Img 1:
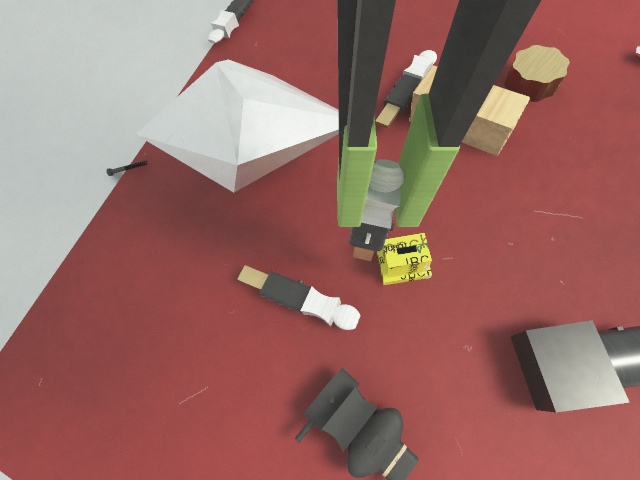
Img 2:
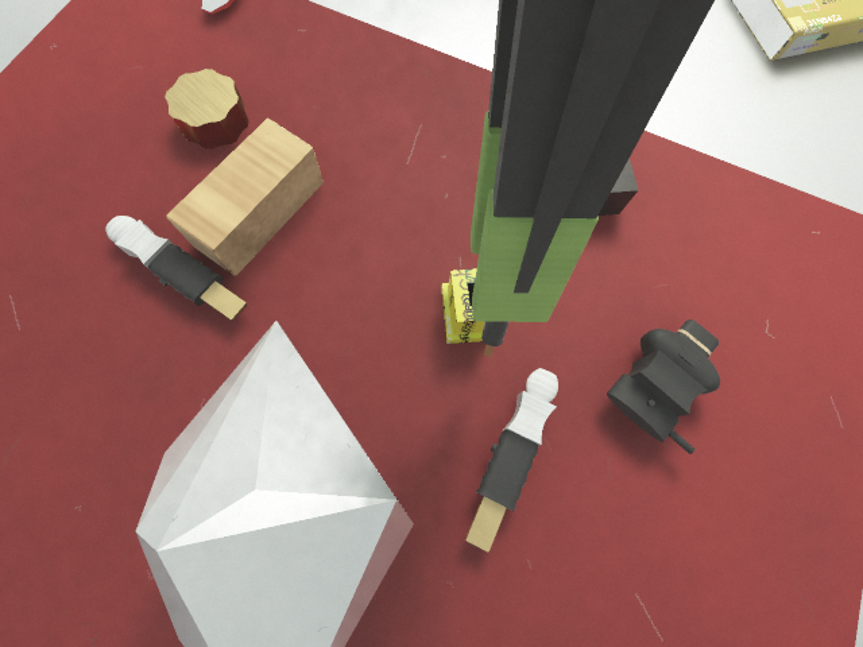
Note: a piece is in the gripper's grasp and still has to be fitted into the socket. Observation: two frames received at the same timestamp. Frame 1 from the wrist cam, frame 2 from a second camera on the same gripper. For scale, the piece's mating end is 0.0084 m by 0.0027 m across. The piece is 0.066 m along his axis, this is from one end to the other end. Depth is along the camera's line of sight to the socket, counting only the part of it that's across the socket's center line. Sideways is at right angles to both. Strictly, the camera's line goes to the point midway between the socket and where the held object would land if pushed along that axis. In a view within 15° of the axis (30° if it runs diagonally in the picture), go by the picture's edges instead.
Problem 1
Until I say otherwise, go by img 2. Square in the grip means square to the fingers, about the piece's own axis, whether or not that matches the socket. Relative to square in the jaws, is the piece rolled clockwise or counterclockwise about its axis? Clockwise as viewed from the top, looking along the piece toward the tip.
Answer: clockwise
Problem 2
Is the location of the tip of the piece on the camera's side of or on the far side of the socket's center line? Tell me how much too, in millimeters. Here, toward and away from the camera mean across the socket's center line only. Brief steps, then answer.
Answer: Img 2: tip at (489, 345), socket at (473, 294)
Img 1: tip at (362, 256), socket at (406, 250)
Let g be the gap along the axis, d the offset away from img 2's camera, and s the offset to the right in img 2
s ≈ 12.5 mm
In img 2 it looks -14.1 mm out along the axis: 0.39 g + 0.92 d - 0.09 s = -14.1
In img 1 it looks -18.2 mm across the axis (right is positive): 0.99 d - 0.11 s = -18.2
Solving: g = 6.8 mm, d = -17.0 mm
=> camera's side, 17.0 mm
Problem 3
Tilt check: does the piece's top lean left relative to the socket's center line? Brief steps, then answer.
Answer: Tip at (489, 345)
10 mm back along its center line: (493, 332)
If it were straight, that would be at (495, 336)
The difference has a component of 3.2 px left
At about 3.2 px/mm, that's 3.2 / 3.2 = 1.0 mm
Its top leans asin(1.0 / 10) = 6° that way, so its tip points right
=> yes
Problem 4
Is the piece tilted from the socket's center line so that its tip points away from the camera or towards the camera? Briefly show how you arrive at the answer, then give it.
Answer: Tip at (489, 345)
10 mm back along its center line: (493, 332)
If it were straight, that would be at (495, 336)
The difference has a component of 3.3 px away from the camera
At about 3.0 px/mm, that's 3.3 / 3.0 = 1.1 mm
Its top leans asin(1.1 / 10) = 6° that way, so its tip points towards the camera
=> towards
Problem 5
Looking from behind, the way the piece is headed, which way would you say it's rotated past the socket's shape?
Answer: Clockwise.
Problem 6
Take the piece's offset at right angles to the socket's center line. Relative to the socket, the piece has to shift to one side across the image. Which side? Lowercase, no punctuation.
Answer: left
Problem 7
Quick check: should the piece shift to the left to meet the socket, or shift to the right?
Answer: It should shift to the left.
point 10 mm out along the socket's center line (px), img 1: (408, 241)
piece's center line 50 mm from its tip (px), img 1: (379, 195)
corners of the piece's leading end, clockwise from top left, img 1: (354, 252), (371, 256), (370, 261), (353, 257)
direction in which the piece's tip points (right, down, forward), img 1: [0.00, 0.44, 0.90]
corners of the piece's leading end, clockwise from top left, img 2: (488, 333), (496, 335), (491, 356), (483, 354)
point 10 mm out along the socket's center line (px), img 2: (477, 283)
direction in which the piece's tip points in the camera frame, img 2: [0.00, 0.44, 0.90]
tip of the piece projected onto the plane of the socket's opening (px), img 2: (486, 350)
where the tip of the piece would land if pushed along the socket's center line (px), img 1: (362, 261)
